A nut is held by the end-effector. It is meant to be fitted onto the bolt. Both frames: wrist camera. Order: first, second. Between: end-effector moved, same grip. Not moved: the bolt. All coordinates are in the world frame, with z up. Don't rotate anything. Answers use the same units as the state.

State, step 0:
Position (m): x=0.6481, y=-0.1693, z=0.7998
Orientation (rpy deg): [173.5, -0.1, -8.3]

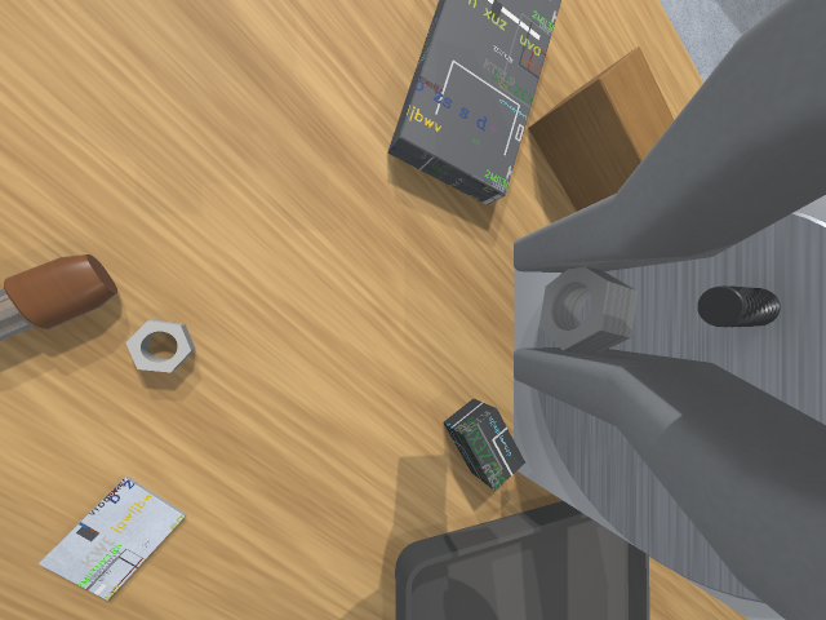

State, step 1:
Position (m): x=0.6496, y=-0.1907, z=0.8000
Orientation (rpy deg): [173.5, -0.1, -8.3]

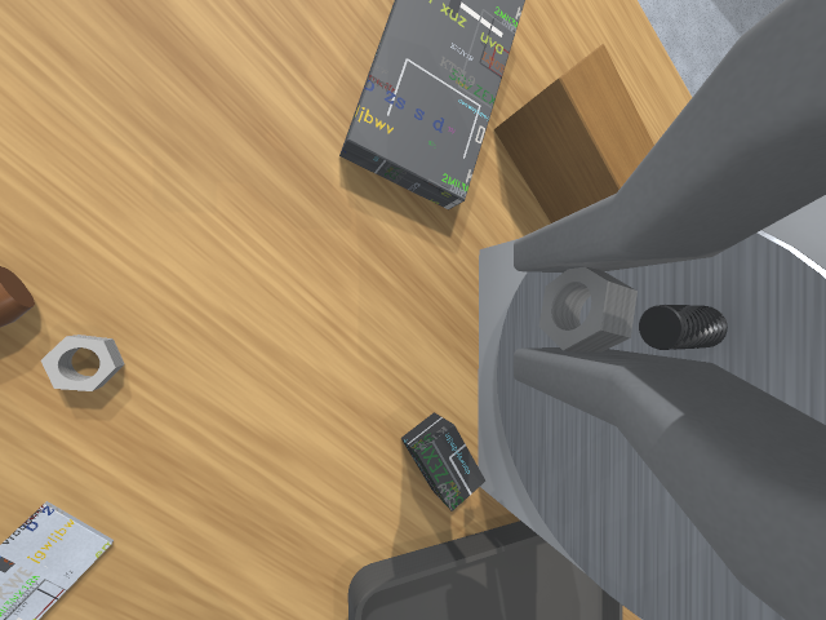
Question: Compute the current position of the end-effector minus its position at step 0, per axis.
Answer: x=0.0015, y=-0.0214, z=0.0002
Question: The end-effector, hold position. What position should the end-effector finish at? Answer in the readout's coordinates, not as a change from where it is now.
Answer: x=0.6496, y=-0.1907, z=0.8000
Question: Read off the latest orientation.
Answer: [173.5, -0.1, -8.3]
